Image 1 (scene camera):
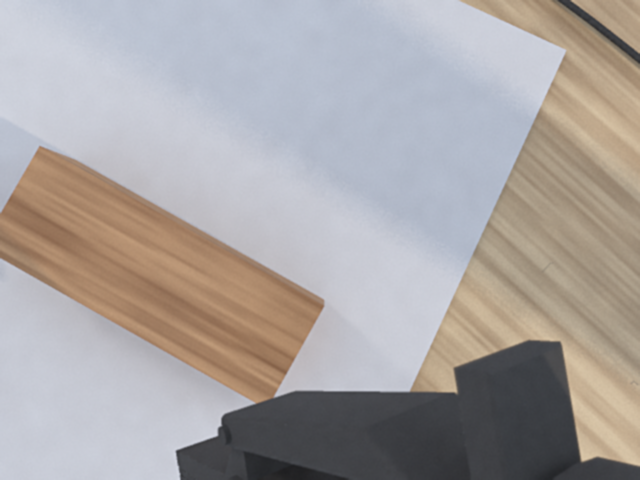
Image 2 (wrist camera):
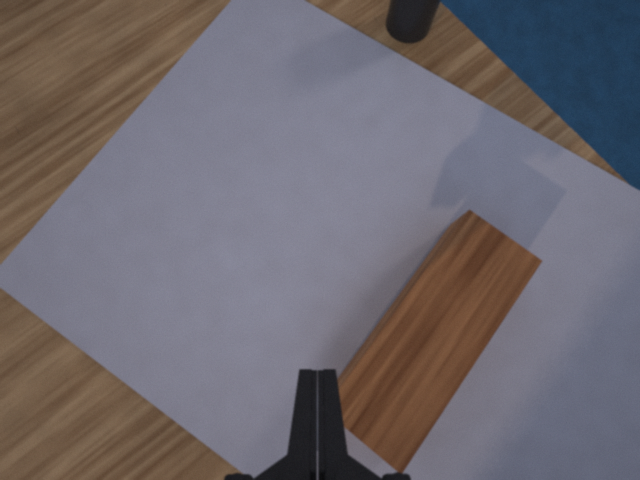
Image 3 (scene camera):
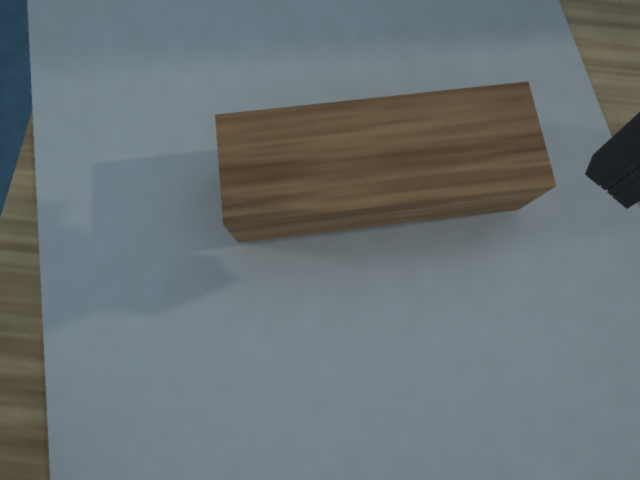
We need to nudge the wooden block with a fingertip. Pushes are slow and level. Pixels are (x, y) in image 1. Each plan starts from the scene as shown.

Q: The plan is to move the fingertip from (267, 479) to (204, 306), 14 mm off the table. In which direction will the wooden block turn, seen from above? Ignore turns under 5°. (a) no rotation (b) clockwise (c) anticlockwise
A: c

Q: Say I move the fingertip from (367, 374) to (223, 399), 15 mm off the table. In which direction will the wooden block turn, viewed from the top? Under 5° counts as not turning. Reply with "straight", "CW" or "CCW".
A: CW

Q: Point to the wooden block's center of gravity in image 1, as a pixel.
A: (164, 275)

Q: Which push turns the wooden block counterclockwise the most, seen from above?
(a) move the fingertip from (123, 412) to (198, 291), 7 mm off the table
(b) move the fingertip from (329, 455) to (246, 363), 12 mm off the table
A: (a)

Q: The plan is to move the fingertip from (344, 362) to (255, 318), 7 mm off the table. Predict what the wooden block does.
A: It slides along with almost no turn.
